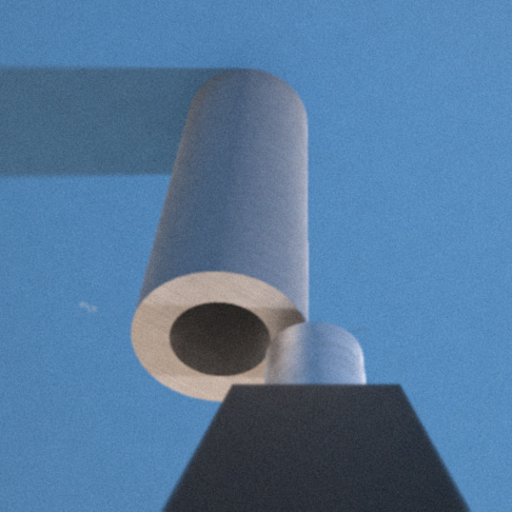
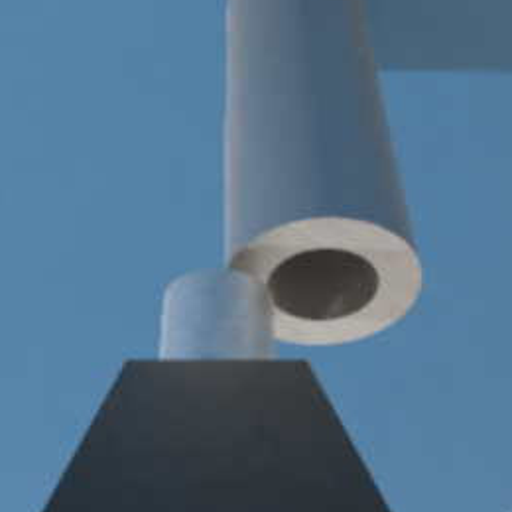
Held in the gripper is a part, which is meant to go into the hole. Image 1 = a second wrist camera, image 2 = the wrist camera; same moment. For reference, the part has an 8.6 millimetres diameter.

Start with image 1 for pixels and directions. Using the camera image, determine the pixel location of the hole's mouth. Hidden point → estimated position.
(220, 340)
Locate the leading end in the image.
(314, 360)
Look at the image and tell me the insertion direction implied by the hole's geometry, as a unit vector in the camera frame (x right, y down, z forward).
[-0.01, -0.55, 0.83]
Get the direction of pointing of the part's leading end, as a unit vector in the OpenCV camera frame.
[-0.02, -0.49, 0.87]
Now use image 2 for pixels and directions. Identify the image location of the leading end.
(218, 301)
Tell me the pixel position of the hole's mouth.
(322, 286)
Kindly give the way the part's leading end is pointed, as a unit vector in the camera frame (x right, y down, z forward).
[0.02, -0.72, 0.69]
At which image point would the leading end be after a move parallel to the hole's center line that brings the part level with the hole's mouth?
(219, 281)
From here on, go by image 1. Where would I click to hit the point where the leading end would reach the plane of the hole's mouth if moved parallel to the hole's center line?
(313, 343)
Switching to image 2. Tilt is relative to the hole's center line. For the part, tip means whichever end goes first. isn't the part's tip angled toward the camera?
yes
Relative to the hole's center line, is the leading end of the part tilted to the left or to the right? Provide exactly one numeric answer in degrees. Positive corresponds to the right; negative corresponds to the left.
1
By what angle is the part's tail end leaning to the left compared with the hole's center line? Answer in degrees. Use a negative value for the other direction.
1
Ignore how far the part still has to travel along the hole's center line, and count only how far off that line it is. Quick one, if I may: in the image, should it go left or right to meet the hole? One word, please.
right
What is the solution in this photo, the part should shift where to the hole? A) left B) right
B
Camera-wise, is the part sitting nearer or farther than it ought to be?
nearer
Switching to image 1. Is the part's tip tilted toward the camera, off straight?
No.
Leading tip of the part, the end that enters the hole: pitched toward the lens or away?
Away
